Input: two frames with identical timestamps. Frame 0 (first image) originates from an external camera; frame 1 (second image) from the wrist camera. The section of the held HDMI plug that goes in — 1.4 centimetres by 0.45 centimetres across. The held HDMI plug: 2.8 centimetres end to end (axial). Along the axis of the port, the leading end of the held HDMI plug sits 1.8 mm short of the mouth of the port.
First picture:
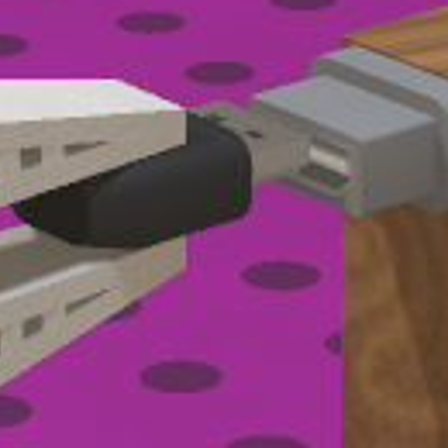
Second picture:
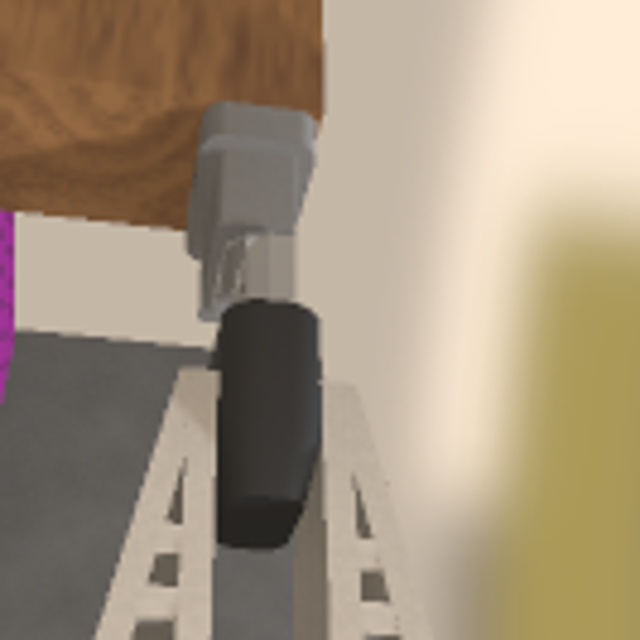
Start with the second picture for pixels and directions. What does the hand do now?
Move the held HDMI plug 0.0018 m left and 0.0034 m away from the camera. Then guide it straight in.
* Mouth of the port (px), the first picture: (303, 155)
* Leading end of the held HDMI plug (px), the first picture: (266, 138)
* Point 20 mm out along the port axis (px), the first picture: (149, 201)
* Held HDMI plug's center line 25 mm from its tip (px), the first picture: (74, 193)
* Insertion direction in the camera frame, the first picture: [0.77, -0.16, 0.61]
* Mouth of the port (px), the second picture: (244, 278)
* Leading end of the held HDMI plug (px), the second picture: (261, 273)
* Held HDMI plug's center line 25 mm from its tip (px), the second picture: (259, 492)
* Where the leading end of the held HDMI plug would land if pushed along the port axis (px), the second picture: (262, 259)
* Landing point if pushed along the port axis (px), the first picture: (280, 134)
